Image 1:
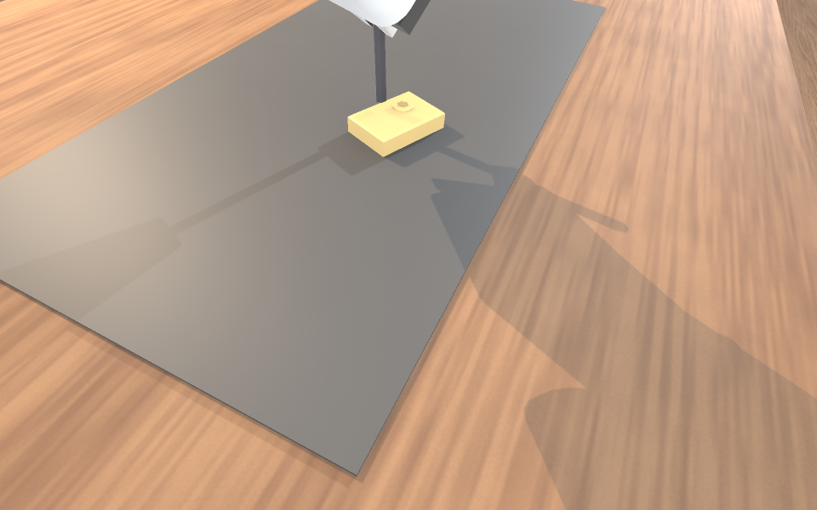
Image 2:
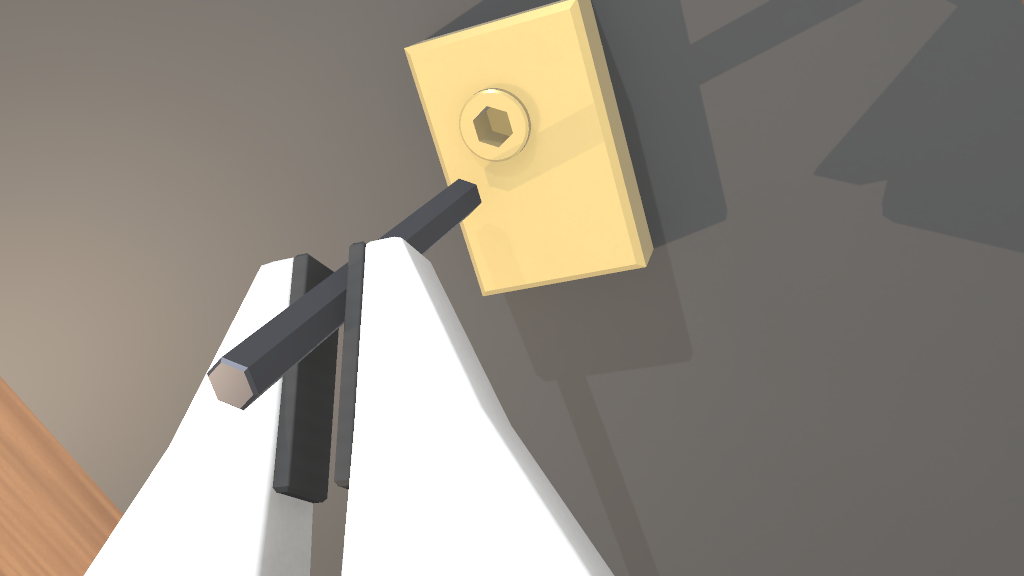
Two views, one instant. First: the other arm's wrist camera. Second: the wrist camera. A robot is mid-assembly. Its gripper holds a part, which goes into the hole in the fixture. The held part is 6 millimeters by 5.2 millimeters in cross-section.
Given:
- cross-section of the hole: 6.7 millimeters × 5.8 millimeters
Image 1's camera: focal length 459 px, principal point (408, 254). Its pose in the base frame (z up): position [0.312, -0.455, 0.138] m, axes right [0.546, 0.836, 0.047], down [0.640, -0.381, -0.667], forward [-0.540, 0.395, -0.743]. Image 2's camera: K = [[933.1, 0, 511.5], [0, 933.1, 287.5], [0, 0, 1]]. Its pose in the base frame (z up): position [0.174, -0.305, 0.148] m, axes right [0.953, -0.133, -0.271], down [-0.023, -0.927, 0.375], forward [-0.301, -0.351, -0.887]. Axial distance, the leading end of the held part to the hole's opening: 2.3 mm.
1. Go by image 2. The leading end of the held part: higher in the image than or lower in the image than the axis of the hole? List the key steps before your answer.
Tip at (465, 195), hole at (492, 126)
Gap along the axis ≈ 2.3 mm
Pushed straight in, it lands at (469, 191)
Its miss has a component of 66.8 px toward the bottom of the picture
Scale that way ≈ 6.2 px/mm
Offset = 66.8 / 6.2 = 10.8 mm
Answer: lower

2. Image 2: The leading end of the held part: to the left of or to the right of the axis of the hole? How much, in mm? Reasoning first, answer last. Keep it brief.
Tip at (465, 195), hole at (492, 126)
Gap along the axis ≈ 2.3 mm
Pushed straight in, it lands at (469, 191)
Its miss has a component of 24.0 px to the left
Scale that way ≈ 6.08 px/mm
Offset = 24.0 / 6.08 = 3.9 mm
Answer: left, 3.9 mm

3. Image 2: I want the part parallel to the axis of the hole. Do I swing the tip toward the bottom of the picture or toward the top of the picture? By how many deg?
down, 1°

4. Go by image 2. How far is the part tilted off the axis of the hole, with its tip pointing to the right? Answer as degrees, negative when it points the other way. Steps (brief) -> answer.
Tip at (465, 195)
50 mm back along its center line: (301, 328)
If it were straight, that would be at (322, 325)
The difference has a component of 21.6 px to the left
At about 8.26 px/mm, that's 21.6 / 8.26 = 2.6 mm
Its back end leans asin(2.6 / 50) = 3° that way, so its tip points to the right
Answer: +3
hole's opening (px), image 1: (402, 104)
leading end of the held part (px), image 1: (381, 100)
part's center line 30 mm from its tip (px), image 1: (379, 41)
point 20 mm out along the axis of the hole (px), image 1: (404, 67)
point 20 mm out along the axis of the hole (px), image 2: (450, 159)
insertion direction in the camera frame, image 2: [0.27, -0.37, 0.89]
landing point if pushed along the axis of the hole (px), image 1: (381, 104)

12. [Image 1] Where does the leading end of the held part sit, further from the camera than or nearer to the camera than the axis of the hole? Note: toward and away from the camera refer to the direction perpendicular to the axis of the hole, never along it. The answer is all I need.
nearer

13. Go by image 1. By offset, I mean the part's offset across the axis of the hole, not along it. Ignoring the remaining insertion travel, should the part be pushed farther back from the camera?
Yes.
